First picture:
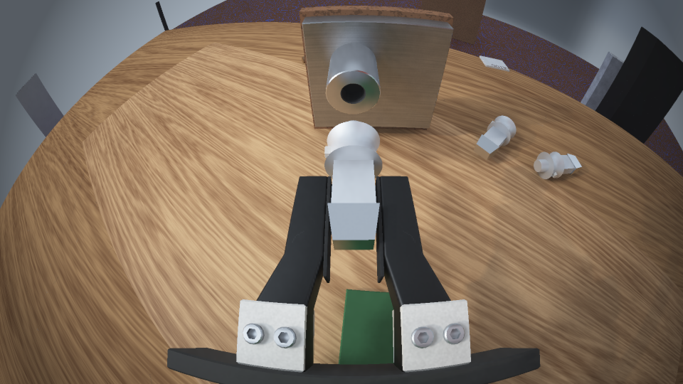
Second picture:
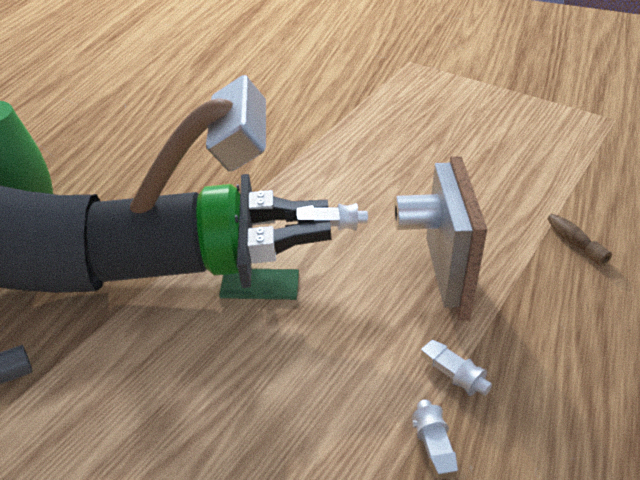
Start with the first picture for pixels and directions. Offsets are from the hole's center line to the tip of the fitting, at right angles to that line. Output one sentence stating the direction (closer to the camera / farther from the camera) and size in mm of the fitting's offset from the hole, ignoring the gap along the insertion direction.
The fitting is 2.6 mm farther from the camera.
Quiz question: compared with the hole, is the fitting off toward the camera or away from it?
Away from it
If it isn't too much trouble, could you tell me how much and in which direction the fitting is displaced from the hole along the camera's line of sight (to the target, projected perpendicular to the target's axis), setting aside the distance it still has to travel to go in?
2.6 mm away from the camera
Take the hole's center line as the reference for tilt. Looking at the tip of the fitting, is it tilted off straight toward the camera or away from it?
Away
